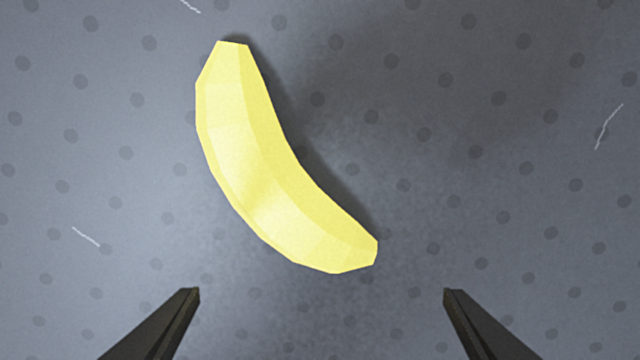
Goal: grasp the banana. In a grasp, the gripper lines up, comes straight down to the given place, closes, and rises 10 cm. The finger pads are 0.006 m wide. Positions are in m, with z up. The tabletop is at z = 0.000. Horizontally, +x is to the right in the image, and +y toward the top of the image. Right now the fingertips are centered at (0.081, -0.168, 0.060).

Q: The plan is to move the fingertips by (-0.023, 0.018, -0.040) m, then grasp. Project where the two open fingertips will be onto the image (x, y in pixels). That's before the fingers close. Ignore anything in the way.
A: (162, 195) and (355, 196)

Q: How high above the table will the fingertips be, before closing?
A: 0.021 m

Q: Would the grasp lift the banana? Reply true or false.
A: false

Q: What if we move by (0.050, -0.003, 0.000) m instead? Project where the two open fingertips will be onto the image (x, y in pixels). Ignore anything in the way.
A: (370, 305) and (612, 306)

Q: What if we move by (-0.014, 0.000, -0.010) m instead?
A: (164, 277) and (389, 279)

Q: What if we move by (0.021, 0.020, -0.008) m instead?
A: (273, 220) and (512, 221)

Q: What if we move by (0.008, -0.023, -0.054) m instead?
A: (256, 276) and (422, 276)

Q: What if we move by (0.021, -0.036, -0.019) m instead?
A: (282, 356) and (480, 357)

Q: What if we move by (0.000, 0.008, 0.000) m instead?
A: (198, 269) and (444, 270)
